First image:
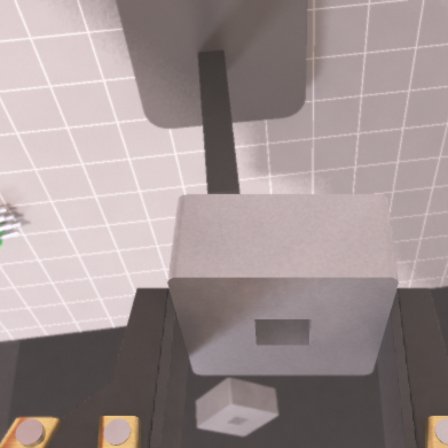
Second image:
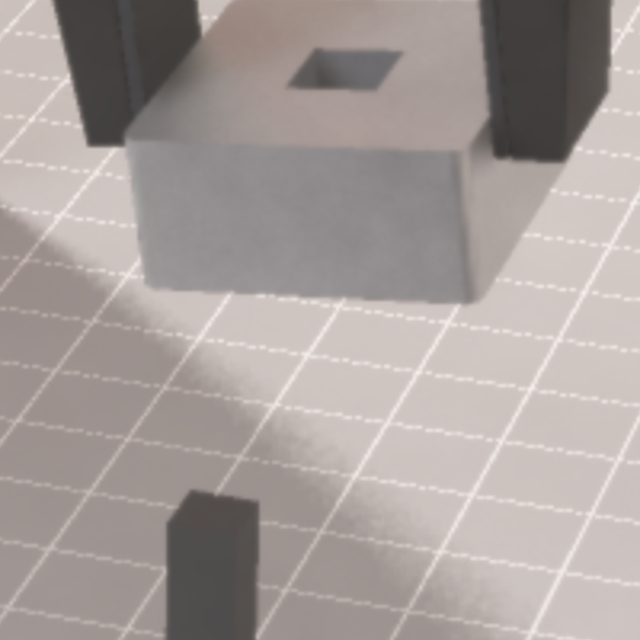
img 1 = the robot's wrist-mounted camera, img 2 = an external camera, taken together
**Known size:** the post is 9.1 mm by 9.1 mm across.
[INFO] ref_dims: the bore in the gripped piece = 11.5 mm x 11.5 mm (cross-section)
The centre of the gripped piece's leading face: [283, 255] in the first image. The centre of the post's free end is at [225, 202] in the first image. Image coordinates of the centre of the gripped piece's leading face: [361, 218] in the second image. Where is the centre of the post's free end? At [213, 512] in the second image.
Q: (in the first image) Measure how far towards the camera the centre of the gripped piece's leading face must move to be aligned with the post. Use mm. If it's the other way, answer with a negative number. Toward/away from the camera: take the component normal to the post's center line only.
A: -17.1
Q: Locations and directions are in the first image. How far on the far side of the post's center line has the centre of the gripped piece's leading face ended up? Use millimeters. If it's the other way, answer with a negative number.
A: -17.1
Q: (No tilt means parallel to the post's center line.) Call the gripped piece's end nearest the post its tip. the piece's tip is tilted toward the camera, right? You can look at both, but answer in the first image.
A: yes
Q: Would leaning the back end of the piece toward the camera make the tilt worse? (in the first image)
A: No
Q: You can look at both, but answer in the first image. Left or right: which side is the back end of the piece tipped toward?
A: Left
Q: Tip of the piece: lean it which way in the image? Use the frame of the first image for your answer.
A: Left
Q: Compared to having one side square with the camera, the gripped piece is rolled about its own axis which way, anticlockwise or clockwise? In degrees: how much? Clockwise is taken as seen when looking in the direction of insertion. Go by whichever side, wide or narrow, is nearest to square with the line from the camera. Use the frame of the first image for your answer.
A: 0°
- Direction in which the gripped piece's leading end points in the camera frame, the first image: [0.00, -0.83, 0.55]
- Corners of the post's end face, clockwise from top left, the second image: [190, 489], [259, 501], [237, 535], [166, 522]
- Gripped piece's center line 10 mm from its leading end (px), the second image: [353, 144]
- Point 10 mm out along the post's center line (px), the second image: [214, 441]
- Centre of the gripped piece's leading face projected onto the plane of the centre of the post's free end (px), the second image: [352, 465]
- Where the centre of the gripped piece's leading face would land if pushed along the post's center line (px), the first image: [266, 151]
